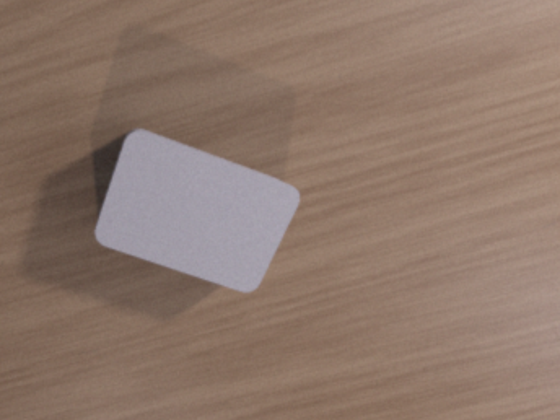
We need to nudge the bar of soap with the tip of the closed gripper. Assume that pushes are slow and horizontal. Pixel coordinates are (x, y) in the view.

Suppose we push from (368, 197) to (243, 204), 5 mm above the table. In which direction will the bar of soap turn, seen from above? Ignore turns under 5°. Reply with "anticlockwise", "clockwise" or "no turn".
no turn
